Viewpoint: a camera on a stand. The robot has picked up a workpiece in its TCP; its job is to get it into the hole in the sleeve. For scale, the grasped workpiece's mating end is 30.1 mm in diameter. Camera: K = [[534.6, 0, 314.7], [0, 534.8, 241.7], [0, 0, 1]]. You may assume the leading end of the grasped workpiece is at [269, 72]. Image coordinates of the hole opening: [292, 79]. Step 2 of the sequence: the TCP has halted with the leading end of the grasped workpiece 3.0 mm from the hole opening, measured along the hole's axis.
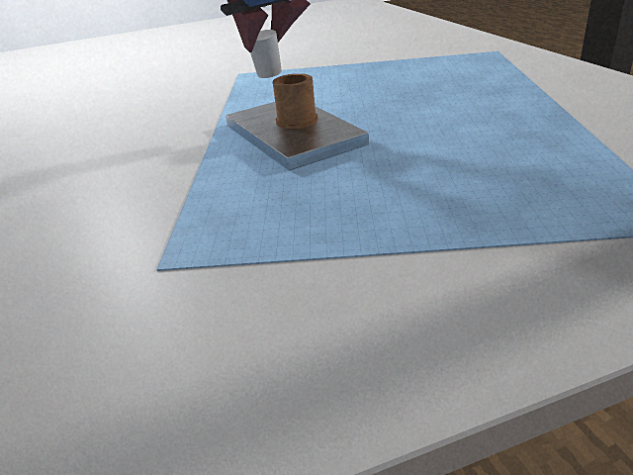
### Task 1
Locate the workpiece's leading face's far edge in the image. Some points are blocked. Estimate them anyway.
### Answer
[269, 68]

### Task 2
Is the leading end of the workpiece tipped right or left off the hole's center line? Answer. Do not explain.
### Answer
Right

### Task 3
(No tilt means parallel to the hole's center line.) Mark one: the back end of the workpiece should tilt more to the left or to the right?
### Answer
right

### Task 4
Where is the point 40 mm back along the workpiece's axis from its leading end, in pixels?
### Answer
[261, 36]

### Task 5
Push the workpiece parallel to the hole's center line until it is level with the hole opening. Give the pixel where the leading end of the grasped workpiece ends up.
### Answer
[269, 75]

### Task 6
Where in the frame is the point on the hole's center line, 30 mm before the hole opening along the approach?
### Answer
[289, 50]

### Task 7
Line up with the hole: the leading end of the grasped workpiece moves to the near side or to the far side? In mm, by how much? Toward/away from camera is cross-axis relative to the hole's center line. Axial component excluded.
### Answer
Unclear from this view: somewhere between 29.0 mm to the near side and 13.0 mm to the near side. I'd look again from closer, or from another side.

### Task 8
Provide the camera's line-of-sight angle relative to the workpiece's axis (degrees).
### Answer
70°

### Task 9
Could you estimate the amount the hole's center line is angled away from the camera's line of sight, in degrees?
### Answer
74°

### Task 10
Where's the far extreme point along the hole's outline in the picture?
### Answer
[291, 75]

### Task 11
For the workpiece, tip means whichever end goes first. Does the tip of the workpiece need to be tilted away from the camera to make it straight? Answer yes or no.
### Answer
no

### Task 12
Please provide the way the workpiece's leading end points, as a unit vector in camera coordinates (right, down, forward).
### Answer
[0.16, 0.77, 0.62]
